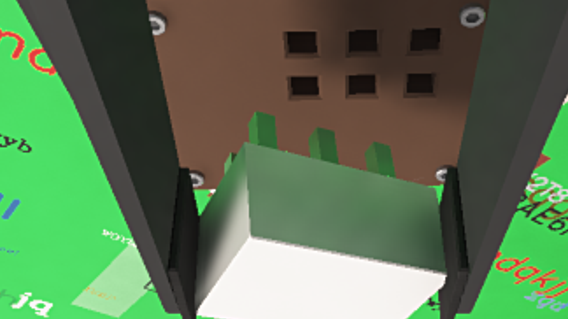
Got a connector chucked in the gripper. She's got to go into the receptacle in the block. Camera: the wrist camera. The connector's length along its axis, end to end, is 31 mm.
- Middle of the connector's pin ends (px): [307, 154]
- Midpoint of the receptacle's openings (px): [363, 66]
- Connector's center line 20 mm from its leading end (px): [317, 241]
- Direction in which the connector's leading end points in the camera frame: [-0.09, -0.82, 0.56]
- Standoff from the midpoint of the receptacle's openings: 20.4 mm
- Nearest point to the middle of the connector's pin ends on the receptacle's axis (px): [366, 144]
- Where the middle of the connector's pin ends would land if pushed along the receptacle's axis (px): [307, 77]
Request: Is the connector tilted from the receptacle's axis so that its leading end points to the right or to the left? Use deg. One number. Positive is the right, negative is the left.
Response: -6
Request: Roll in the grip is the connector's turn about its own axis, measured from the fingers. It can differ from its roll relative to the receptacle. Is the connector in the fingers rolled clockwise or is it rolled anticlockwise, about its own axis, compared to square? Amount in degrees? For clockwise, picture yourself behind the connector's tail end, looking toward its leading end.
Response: 26 deg clockwise
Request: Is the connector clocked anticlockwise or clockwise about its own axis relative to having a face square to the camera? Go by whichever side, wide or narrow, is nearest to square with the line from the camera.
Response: Clockwise
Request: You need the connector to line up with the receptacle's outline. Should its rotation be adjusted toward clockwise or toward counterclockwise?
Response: It should be adjusted toward counterclockwise.
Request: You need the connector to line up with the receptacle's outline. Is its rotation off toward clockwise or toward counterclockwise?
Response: It's off toward clockwise.
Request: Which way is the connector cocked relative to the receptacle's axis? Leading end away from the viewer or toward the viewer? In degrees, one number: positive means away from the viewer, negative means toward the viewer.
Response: 0
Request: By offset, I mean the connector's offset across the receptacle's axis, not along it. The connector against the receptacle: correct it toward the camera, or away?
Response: toward the camera
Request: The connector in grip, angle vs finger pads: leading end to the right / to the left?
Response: Left
